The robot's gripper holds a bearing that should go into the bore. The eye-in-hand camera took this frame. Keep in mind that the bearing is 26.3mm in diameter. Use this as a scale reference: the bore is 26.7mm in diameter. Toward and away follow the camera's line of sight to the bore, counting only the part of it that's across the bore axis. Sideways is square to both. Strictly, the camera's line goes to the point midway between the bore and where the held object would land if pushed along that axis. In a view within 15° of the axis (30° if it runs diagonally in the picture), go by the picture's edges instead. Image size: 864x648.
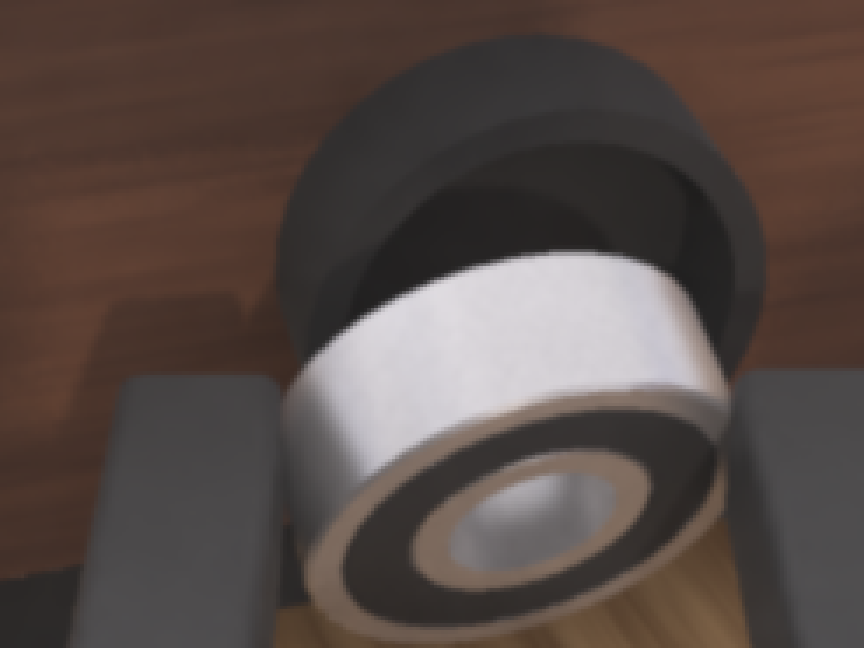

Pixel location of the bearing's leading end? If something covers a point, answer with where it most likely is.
[489, 392]
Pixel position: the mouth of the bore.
[543, 319]
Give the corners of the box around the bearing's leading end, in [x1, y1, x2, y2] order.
[273, 254, 696, 515]
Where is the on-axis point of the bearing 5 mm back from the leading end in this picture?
[513, 465]
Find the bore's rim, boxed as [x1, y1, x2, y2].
[344, 141, 734, 485]
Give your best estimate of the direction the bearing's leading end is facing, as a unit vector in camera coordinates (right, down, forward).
[-0.29, -0.67, 0.68]
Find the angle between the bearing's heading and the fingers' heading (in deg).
25
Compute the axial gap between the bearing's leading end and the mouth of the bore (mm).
9.7
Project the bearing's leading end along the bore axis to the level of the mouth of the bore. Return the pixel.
[445, 296]
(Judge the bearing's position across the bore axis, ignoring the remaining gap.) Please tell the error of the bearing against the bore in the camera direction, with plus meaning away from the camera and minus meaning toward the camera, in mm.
-5.4 mm
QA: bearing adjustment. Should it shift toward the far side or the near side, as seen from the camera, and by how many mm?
Far side, 5.4 mm
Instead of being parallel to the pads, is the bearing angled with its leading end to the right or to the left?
left
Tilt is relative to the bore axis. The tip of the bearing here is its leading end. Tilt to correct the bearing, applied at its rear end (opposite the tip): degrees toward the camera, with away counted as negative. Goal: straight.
18°
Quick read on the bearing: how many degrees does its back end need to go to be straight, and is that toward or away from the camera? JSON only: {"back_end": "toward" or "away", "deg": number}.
{"back_end": "toward", "deg": 18}
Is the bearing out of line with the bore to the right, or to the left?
left
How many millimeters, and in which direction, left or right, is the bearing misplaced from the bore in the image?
5.0 mm, left
